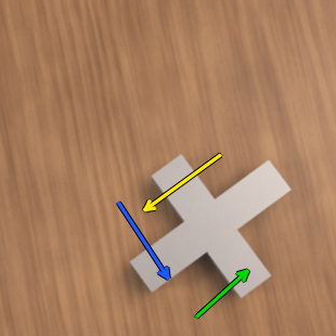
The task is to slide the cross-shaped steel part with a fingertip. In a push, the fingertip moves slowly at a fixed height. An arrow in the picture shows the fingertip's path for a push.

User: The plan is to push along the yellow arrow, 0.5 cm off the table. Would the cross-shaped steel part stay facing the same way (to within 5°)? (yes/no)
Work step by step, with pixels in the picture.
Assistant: The push goes from [220, 155] to [145, 209].
In the picture, it goes mostly left.
The center of mass is at [209, 226].
The push's line passes above the center of mass.
Pushing left, above the center of mass, turns it counterclockwise.
Answer: no
